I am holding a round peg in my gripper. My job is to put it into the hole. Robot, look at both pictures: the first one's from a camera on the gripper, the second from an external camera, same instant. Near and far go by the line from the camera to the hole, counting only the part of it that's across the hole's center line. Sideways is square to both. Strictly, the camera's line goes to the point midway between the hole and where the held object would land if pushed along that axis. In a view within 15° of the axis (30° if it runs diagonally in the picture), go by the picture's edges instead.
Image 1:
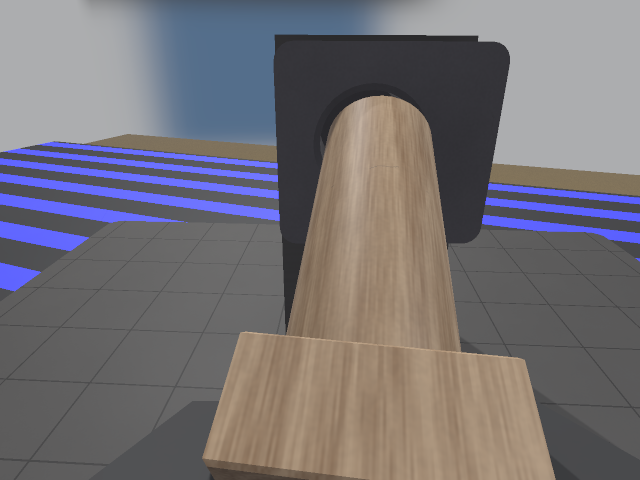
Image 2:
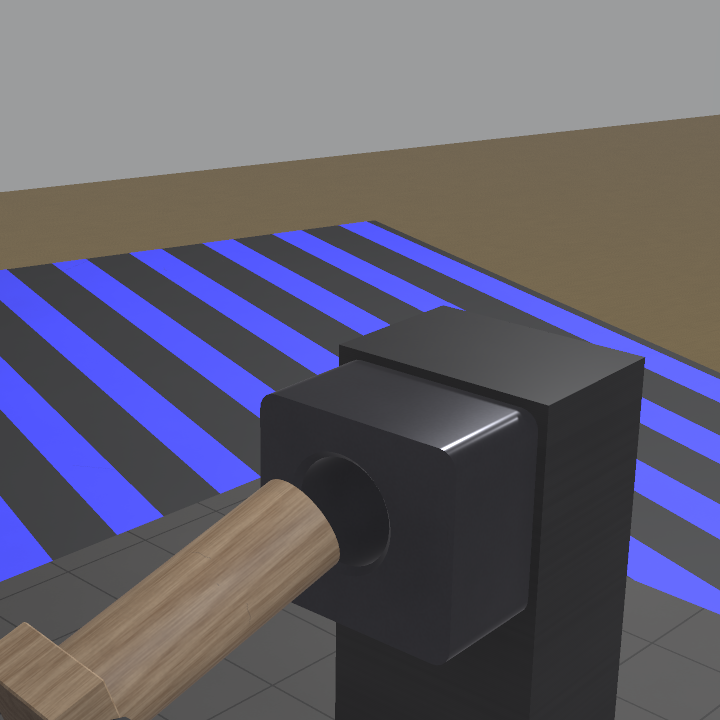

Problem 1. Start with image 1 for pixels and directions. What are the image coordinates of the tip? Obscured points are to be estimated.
(378, 145)
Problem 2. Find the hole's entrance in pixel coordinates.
(371, 144)
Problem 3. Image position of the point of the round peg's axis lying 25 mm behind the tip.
(376, 205)
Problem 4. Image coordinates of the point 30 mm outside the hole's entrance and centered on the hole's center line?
(386, 170)
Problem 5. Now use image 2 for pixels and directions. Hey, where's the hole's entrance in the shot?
(339, 514)
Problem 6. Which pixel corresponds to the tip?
(302, 523)
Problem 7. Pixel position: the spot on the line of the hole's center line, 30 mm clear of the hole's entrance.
(260, 553)
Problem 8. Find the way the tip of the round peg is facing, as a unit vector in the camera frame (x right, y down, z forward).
[0.70, -0.52, 0.49]
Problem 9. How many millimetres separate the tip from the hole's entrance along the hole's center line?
14.7 mm
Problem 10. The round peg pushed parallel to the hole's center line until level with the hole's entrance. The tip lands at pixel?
(339, 504)
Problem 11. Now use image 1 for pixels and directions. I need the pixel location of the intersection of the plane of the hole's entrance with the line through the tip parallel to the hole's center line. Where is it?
(371, 135)
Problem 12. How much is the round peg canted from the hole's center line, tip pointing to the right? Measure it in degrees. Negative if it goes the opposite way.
7
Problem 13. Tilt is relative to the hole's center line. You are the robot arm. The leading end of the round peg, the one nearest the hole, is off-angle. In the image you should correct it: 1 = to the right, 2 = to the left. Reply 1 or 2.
2
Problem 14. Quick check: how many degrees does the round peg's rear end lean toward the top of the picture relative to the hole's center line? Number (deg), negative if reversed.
-20
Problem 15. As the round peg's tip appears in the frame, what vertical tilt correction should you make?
Tip tilted down
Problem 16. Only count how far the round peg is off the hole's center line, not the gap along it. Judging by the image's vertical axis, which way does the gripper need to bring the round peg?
Down
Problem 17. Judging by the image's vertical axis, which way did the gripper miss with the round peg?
Up
